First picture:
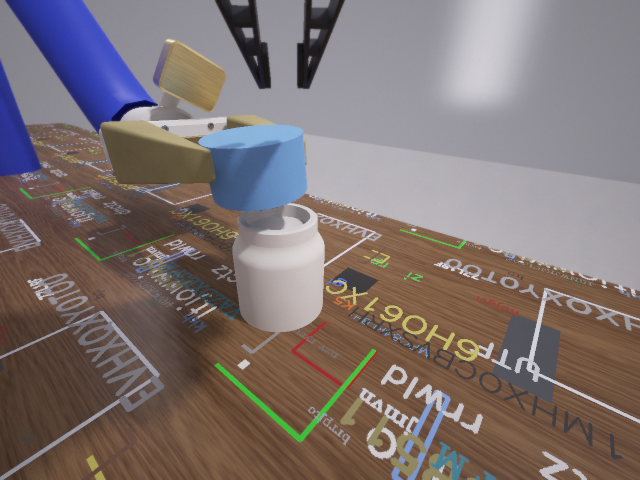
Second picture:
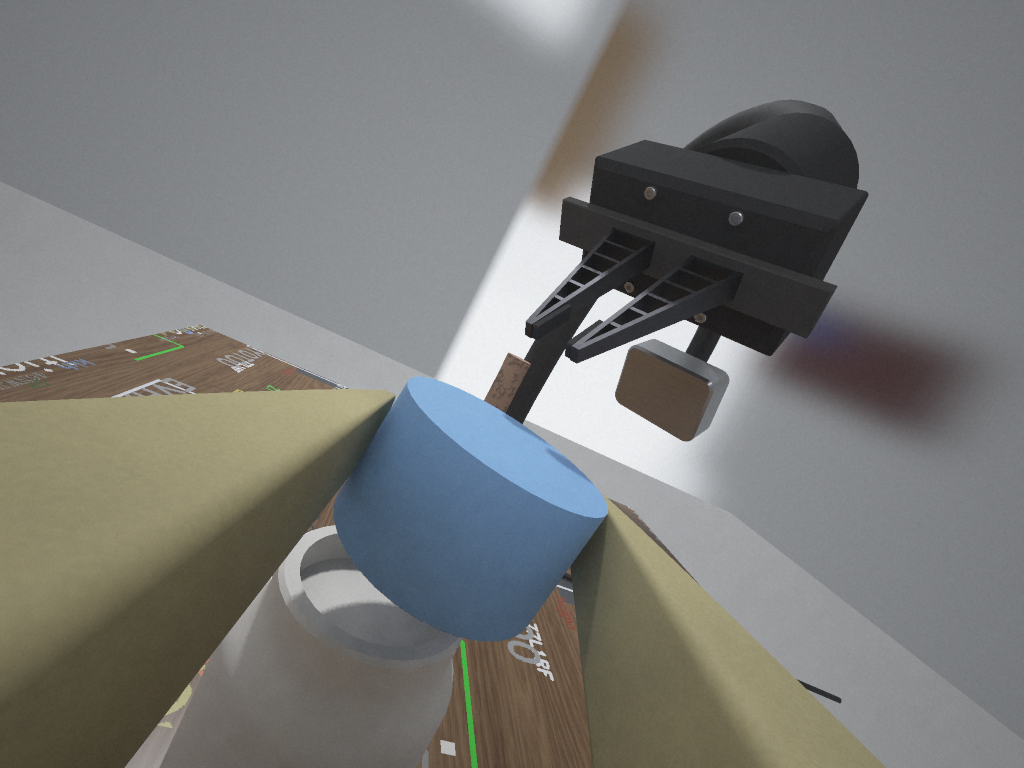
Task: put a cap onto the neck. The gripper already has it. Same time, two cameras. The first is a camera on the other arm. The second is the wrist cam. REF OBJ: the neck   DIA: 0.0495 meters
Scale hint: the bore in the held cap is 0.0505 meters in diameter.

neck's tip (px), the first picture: (277, 215)
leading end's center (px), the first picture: (261, 191)
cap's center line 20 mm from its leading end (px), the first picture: (255, 157)
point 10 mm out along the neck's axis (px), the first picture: (277, 200)
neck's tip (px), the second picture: (381, 581)
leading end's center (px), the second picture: (439, 546)
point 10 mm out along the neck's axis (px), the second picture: (398, 548)
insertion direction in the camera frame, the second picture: [-0.45, 0.88, 0.12]
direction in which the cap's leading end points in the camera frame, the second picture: [-0.54, 0.83, 0.11]
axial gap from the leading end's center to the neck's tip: 16.9 mm
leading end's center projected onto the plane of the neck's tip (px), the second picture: (409, 604)
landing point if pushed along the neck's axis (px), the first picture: (263, 217)

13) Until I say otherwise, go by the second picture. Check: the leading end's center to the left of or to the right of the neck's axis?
right

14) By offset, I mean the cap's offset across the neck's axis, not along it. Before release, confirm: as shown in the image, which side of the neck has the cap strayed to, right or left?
Right

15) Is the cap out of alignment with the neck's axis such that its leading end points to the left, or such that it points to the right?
left

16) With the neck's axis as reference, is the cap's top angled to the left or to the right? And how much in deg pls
6° right

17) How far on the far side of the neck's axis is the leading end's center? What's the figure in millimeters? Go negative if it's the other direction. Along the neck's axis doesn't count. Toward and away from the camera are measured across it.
-2.9

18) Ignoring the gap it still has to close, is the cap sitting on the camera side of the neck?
Yes

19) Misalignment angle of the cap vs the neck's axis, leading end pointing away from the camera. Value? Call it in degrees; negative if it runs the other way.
0

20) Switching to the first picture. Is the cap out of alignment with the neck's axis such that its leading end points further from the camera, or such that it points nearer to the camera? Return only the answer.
further

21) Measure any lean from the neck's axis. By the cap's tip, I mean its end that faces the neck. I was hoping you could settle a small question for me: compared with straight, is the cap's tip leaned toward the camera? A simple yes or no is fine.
No
